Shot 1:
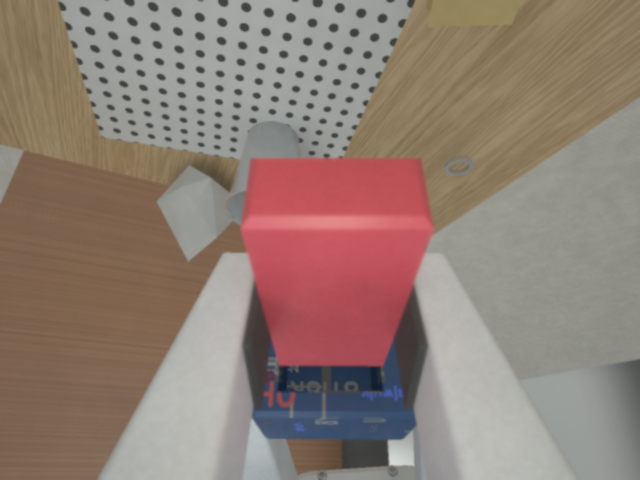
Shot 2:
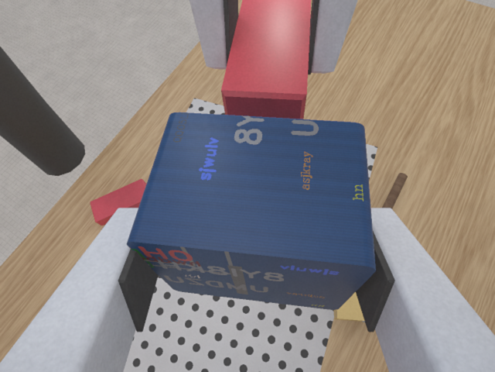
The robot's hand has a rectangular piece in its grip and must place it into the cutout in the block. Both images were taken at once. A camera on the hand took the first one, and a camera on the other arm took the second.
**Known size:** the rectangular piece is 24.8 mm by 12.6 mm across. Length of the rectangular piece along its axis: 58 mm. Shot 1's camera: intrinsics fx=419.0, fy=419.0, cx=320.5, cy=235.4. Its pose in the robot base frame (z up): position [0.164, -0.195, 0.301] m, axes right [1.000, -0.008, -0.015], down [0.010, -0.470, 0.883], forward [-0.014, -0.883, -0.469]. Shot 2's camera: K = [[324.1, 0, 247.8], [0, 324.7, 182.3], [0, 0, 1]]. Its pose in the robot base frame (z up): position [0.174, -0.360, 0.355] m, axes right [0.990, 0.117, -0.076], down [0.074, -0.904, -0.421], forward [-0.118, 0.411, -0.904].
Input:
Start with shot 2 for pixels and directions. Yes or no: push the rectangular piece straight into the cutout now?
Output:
Yes. It's lined up and straight, so guide it straight in.

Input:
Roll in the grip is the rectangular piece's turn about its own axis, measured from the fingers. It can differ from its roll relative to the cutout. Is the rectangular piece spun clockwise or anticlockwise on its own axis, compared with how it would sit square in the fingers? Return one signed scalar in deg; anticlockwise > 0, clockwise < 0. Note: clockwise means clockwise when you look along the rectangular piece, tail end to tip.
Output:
0.0
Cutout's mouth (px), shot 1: (330, 360)
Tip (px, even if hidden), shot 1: (330, 341)
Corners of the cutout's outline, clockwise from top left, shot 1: (281, 332), (378, 333), (383, 390), (277, 390)
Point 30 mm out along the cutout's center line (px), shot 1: (331, 316)
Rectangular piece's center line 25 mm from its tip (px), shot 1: (332, 296)
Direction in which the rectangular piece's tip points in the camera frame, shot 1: [0.01, 0.57, 0.82]
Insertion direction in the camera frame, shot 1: [0.01, 0.57, 0.82]
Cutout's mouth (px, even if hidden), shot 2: (257, 149)
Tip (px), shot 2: (263, 110)
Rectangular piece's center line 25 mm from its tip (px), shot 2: (270, 56)
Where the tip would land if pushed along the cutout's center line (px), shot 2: (257, 149)
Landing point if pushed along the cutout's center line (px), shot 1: (330, 360)

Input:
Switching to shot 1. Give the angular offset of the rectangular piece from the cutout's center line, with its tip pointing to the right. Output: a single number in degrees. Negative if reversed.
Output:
0.0
